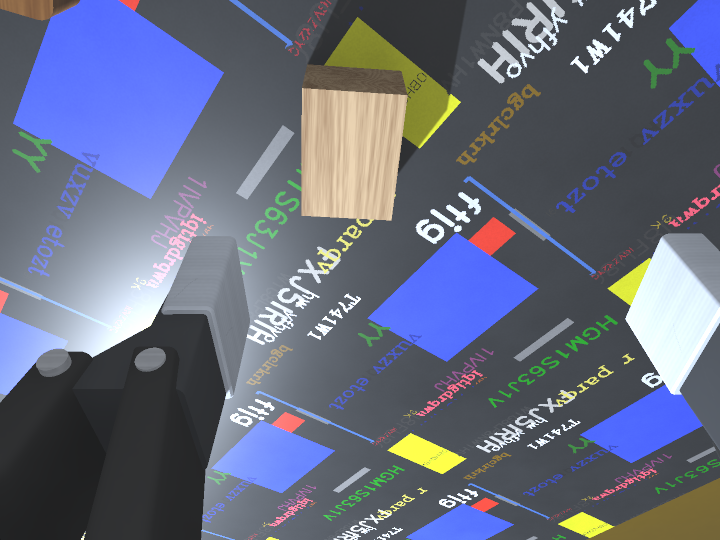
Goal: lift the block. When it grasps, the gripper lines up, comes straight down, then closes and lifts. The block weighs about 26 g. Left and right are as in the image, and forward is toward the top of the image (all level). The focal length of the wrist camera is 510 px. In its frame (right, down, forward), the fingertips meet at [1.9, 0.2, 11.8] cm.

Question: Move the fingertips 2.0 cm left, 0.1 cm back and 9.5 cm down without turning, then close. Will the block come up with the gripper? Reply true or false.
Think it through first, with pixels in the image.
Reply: Open fingertips: [232, 126] and [475, 125]
Their height above the table: 0.6 cm
Way in: clear.
The fingers overlap it by 2.0 cm from their tips.
Width at the pads: 3.5 cm
Once gripped, the pads press on it head-on.
Weight: about 26 g
Center of mass: [350, 144], 0.4 cm horizontally from the middle of where it's gripped
The pads can hold that.
Answer: true

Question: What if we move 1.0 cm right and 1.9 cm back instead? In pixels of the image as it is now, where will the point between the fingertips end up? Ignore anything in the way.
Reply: [476, 337]

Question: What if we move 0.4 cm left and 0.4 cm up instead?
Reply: [428, 293]

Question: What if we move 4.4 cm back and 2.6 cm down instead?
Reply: [418, 335]

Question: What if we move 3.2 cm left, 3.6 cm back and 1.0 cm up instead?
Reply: [310, 414]
